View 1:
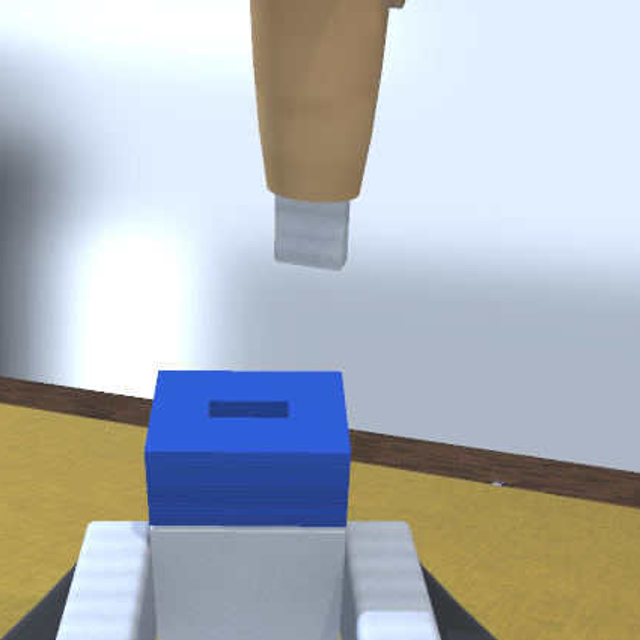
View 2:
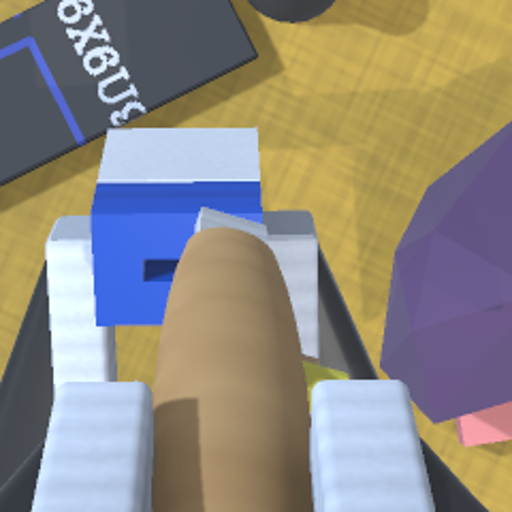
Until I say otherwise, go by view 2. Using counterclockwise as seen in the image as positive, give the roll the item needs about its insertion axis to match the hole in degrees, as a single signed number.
18
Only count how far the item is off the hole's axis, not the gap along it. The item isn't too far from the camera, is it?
No, it isn't.
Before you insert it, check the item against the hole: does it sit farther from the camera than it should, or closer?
Closer
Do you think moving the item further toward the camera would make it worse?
Yes
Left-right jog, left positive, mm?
4.9 mm
